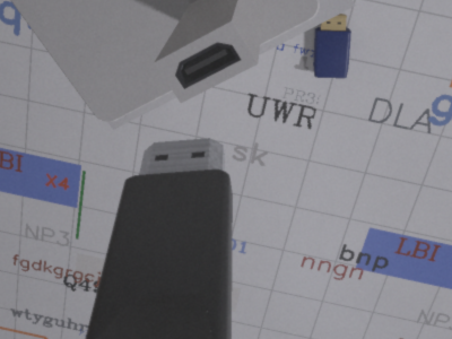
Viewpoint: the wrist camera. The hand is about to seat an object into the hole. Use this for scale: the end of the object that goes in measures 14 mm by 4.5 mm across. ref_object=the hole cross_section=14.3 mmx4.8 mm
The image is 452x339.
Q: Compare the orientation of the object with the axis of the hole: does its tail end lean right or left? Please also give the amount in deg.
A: Right, 8 degrees
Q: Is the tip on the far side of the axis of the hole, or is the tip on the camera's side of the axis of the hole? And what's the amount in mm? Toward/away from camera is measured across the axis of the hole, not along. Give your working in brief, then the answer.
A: Tip at (184,148), hole at (205,63)
Gap along the axis ≈ 34.0 mm
Pushed straight in, it lands at (209,72)
Its miss has a component of 6.5 px away from the camera
Scale that way ≈ 3.86 px/mm
Offset = 6.5 / 3.86 = 1.7 mm
Answer: Far side, 1.7 mm
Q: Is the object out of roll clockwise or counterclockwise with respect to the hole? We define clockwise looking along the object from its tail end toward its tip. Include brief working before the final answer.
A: Across its tip, its midline runs from (144,152) to (223,145)
Matched to the hole, that would run from (151,164) to (217,133)
So it's rolled about 25° clockwise
Answer: Clockwise
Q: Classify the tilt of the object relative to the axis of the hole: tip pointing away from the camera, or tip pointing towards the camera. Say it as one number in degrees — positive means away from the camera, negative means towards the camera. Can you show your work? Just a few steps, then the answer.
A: If it were straight, the object would be seen about 33° from end-on
It's seen about 42° from end-on
Its tail end leans 42 - 33 = 9° away from the camera, so its tip points towards the camera
Answer: -9
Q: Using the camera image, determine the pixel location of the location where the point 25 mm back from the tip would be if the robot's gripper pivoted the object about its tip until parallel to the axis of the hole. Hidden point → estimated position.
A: (149,251)
